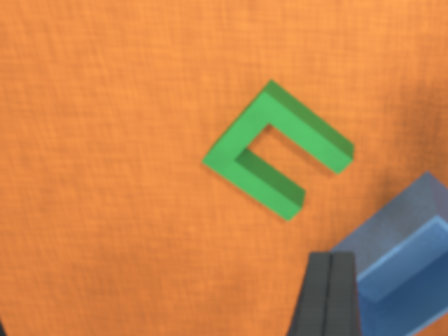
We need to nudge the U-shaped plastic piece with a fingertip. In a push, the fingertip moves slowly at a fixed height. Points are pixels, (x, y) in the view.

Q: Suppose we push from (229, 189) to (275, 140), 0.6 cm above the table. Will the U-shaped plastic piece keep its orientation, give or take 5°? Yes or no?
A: Yes
